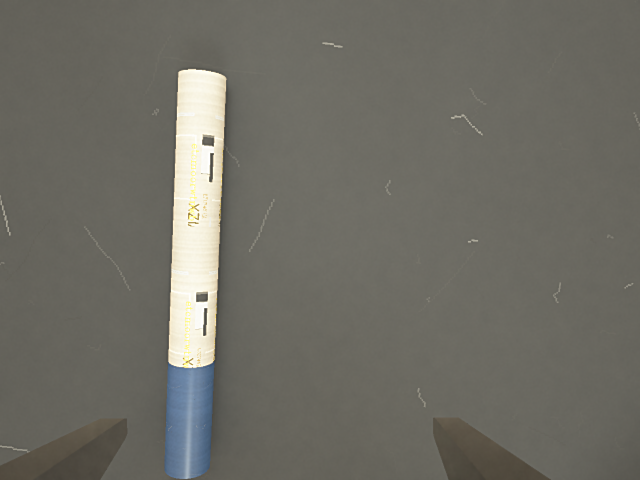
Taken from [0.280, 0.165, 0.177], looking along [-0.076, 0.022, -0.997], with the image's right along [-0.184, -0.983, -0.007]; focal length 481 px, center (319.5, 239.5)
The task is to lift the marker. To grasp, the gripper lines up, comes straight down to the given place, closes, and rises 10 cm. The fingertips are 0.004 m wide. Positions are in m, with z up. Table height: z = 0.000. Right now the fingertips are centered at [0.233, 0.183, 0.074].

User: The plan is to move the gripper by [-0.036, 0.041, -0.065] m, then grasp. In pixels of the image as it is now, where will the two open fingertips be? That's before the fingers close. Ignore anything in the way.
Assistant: [111, 455] and [297, 454]

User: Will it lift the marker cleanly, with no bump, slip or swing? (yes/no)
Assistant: yes

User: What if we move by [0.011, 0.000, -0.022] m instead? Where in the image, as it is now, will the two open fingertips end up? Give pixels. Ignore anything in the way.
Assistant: [152, 348] and [408, 347]

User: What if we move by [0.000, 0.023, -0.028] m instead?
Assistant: [86, 394] and [328, 394]

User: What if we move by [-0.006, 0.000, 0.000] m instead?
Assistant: [132, 450] and [437, 449]

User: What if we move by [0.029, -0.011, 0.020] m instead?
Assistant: [106, 312] and [495, 310]

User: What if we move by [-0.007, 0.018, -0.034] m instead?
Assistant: [118, 406] and [349, 406]

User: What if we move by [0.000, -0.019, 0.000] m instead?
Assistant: [211, 410] and [519, 410]
